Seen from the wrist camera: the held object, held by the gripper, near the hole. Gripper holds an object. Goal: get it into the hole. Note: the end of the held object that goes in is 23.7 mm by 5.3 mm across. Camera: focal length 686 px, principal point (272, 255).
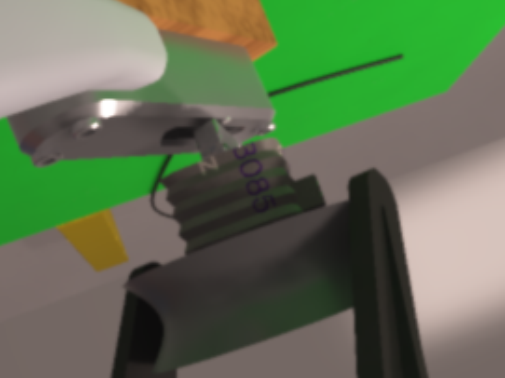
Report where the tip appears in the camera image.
(214, 134)
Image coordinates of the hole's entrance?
(199, 136)
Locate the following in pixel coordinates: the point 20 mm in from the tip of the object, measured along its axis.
(248, 229)
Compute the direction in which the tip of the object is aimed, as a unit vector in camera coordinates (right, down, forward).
[-0.34, -0.94, 0.04]
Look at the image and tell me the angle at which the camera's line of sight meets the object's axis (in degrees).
77°
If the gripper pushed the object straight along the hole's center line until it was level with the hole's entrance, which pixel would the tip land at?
(211, 127)
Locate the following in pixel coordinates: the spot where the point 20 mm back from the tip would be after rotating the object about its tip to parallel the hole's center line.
(255, 226)
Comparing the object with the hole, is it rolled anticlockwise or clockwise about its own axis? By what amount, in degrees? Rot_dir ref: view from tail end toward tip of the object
clockwise, 23°
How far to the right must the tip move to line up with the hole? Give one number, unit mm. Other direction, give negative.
-3
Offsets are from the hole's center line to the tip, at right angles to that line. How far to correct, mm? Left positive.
3 mm
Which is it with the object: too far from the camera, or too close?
Too close to the camera, 2 mm.
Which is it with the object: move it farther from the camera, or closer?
Move it farther from the camera, 2 mm.
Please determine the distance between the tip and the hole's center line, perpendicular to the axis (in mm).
4 mm
